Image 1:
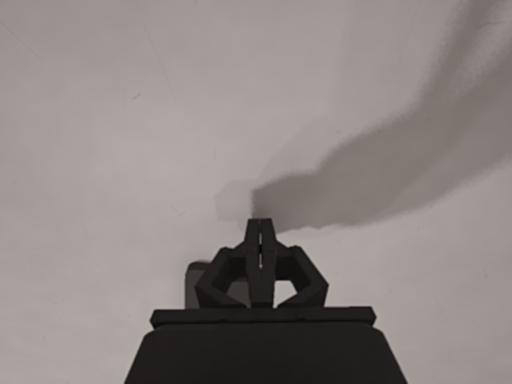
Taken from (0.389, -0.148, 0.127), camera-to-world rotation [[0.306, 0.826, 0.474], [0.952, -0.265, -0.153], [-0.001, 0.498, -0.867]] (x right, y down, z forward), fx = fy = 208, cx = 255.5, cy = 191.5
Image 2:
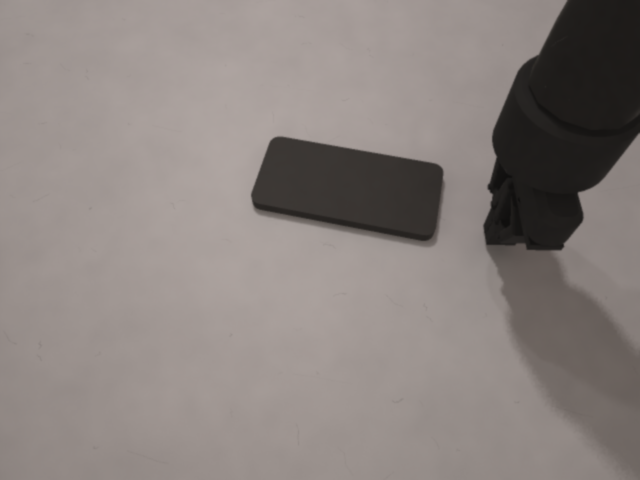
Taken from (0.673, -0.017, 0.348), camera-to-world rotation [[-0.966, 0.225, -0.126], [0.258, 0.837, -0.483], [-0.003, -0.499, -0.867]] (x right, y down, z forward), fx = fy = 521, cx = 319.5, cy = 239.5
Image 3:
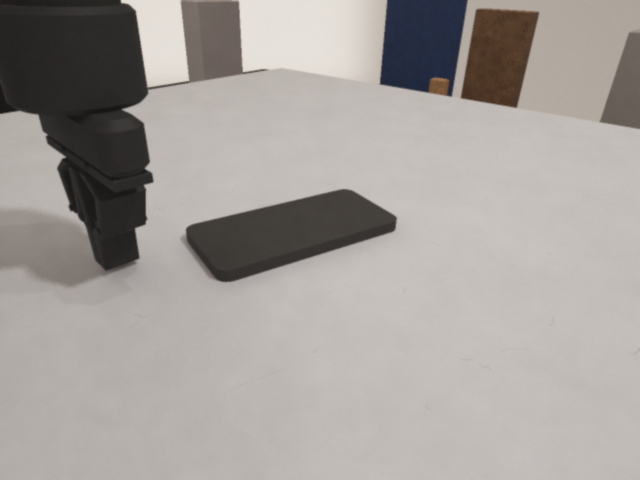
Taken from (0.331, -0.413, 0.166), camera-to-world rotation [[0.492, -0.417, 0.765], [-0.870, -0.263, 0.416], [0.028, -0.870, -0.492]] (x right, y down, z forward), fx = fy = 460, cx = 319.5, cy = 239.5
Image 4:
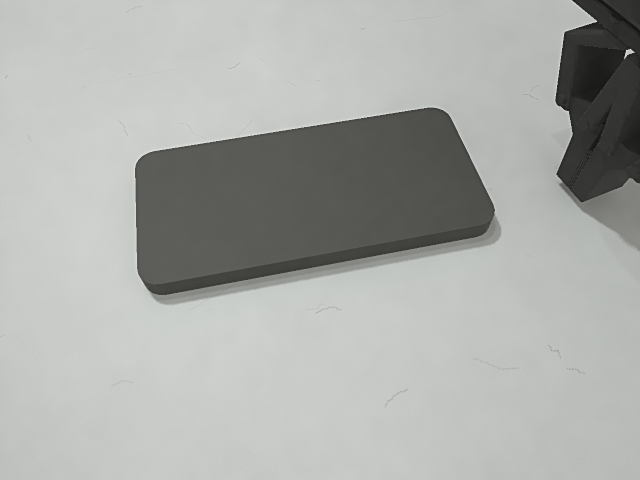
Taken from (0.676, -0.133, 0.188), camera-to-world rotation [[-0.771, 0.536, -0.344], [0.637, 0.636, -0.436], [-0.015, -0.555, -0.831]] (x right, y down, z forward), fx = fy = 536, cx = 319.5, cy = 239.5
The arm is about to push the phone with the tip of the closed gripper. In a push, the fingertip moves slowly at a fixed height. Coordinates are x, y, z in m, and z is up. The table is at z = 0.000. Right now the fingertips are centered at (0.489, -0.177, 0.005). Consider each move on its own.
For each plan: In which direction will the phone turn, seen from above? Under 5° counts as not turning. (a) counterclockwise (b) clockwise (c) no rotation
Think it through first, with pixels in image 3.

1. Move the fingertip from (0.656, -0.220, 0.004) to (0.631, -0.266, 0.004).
Center of mass: (295, 228)
Path: (306, 188) to (339, 211)
Looking along the push, its line passes 0.046 m left of the center of mass.
Pushing on the left turns it clockwise.
Answer: b

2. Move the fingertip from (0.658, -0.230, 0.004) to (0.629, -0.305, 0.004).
Center of mass: (295, 228)
Path: (317, 190) to (383, 224)
Looking along the push, its line passes 0.058 m left of the center of mass.
Pushing on the left turns it clockwise.
Answer: b

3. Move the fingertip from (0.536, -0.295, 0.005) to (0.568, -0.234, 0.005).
Center of mass: (295, 228)
Path: (311, 278) to (261, 232)
Looking along the push, its line passes 0.025 m left of the center of mass.
Pushing on the left turns it clockwise.
Answer: b

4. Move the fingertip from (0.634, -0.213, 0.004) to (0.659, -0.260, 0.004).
Center of mass: (295, 228)
Path: (286, 195) to (348, 197)
Looking along the push, its line passes 0.059 m left of the center of mass.
Pushing on the left turns it clockwise.
Answer: b

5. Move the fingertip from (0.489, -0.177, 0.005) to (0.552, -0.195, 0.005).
Center of mass: (295, 228)
Path: (117, 259) to (205, 227)
Looking along the push, its line passes 0.044 m left of the center of mass.
Pushing on the left turns it clockwise.
Answer: b

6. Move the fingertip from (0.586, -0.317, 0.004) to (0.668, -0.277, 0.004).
Center of mass: (295, 228)
Path: (375, 253) to (371, 198)
Looking along the push, its line passes 0.058 m right of the center of mass.
Pushing on the right turns it counterclockwise.
Answer: a
